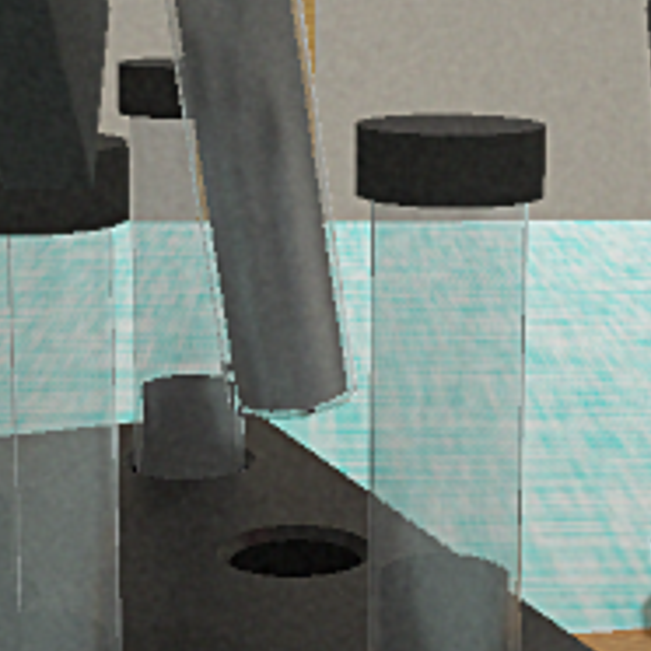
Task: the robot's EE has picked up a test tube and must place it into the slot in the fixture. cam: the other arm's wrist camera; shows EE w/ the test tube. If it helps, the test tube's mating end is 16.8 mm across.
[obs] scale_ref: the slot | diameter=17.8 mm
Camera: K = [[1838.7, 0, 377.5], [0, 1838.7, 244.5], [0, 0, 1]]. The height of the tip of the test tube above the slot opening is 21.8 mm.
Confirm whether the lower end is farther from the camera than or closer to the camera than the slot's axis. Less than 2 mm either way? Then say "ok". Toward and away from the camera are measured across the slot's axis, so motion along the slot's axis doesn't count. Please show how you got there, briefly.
Lower end at [294, 403], slot at [295, 550]
Gap along the axis ≈ 21.8 mm
Pushed straight in, it lands at [294, 564]
Its miss has a component of 14.3 px closer to the camera
Scale that way ≈ 2.56 px/mm
Offset = 14.3 / 2.56 = 5.6 mm
Answer: Closer

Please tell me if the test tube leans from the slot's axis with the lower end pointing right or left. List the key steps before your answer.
Lower end at [294, 403]
50 mm back along its center line: [235, 17]
If it were straight, that would be at [293, 14]
The difference has a component of 57.8 px left
At about 8.04 px/mm, that's 57.8 / 8.04 = 7.2 mm
Its back end leans asin(7.2 / 50) = 8° that way, so its lower end points right
Answer: Right

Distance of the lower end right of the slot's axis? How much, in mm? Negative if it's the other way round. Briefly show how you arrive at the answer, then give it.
Lower end at [294, 403], slot at [295, 550]
Gap along the axis ≈ 21.8 mm
Pushed straight in, it lands at [294, 564]
Its miss has a component of 0.6 px left
Scale that way ≈ 7.53 px/mm
Offset = 0.6 / 7.53 = 0.1 mm
Answer: -0.1

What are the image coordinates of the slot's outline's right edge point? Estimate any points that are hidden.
[361, 549]

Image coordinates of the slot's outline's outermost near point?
[295, 573]

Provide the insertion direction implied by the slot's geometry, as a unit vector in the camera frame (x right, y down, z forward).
[-0.01, 0.98, 0.17]

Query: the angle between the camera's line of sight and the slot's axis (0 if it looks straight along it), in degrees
71 degrees
